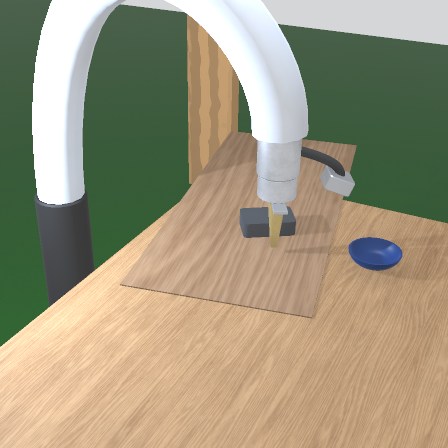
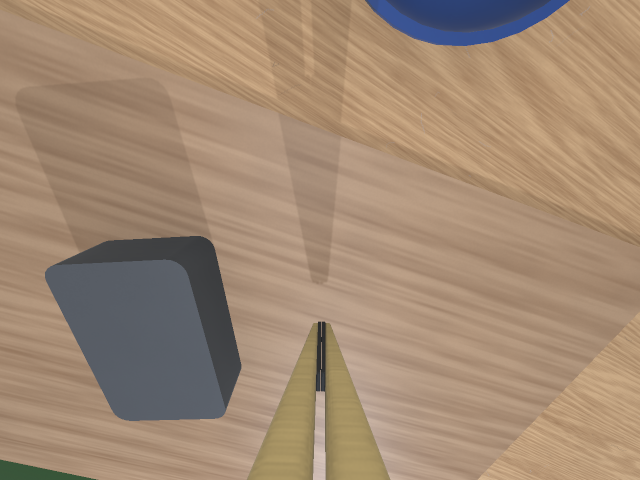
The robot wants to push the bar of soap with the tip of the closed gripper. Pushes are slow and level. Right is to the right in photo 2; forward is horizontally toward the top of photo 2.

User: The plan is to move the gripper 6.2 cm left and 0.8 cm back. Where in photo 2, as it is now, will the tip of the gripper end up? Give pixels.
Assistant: (195, 341)

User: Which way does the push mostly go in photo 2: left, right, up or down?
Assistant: left

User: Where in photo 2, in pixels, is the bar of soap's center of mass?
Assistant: (162, 331)

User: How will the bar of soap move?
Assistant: It slides, and turns clockwise by about 10° (seen from above).
